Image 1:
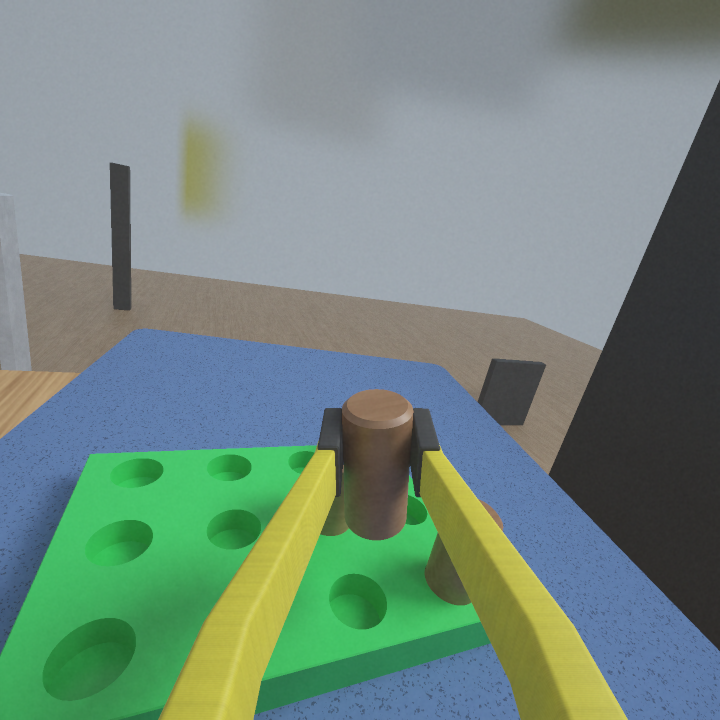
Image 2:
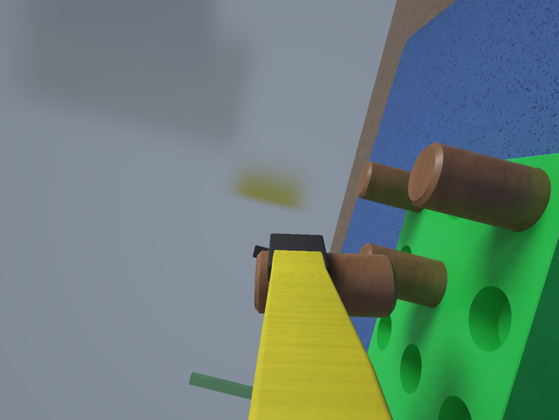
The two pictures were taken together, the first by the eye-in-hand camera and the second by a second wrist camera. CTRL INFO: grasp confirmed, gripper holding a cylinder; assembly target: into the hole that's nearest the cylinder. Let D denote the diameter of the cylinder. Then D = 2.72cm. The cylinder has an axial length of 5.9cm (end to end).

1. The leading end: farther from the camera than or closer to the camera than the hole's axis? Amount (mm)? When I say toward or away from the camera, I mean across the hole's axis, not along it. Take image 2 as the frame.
5.6 mm farther
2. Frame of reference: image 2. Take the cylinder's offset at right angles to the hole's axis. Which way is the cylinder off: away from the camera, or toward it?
away
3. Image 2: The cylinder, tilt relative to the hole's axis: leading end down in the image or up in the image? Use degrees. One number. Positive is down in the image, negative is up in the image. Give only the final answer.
-11.9
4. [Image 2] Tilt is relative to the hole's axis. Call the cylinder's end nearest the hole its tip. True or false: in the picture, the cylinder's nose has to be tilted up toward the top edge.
False
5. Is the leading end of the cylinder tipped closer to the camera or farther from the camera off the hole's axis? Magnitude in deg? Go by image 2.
2.2° closer
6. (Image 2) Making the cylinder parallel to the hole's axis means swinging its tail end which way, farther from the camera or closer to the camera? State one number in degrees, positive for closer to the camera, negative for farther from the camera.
2.2
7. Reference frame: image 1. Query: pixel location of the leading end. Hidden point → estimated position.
[375, 517]
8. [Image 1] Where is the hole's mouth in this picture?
[358, 599]
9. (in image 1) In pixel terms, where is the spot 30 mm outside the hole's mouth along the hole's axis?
[371, 550]
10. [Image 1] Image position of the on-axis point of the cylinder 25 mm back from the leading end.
[376, 473]
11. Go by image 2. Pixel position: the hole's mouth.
[488, 317]
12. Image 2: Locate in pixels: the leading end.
[388, 285]
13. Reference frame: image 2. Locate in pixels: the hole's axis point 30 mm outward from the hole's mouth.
[420, 300]
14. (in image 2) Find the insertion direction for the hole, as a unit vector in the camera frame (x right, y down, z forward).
[0.97, 0.24, 0.01]
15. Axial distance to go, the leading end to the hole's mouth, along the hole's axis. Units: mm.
42.5 mm
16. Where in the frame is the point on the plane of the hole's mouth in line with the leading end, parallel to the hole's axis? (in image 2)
[481, 309]
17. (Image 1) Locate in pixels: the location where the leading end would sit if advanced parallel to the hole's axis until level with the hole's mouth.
[357, 587]
